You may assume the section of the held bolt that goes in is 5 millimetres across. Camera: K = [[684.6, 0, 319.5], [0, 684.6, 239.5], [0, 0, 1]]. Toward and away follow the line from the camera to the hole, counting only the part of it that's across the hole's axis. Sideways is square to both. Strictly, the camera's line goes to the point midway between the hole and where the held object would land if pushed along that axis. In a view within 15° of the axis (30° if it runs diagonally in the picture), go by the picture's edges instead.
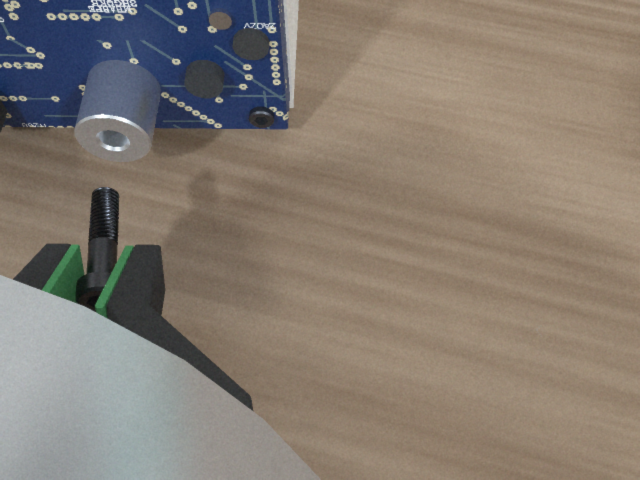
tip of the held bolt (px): (105, 194)
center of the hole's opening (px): (112, 140)
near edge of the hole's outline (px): (114, 132)
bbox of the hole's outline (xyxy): [98, 132, 127, 149]
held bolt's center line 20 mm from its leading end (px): (100, 288)
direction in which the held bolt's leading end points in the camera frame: [-0.14, -0.81, 0.57]
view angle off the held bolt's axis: 51 deg
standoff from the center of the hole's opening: 15.6 mm
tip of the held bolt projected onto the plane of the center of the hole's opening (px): (119, 128)
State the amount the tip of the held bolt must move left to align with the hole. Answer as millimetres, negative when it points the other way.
0.8
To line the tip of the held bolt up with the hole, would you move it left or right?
left
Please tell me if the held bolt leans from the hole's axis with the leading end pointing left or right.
left
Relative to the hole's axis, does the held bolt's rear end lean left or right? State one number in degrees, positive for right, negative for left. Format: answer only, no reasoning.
7
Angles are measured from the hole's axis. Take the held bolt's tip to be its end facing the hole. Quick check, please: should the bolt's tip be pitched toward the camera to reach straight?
Yes
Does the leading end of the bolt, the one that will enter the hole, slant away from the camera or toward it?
away
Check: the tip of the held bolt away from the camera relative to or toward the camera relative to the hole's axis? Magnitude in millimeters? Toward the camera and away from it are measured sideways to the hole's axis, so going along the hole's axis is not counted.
toward, 4.6 mm
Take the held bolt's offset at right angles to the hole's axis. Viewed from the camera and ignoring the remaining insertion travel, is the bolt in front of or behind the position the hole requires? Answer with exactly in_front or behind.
in_front
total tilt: 10 deg
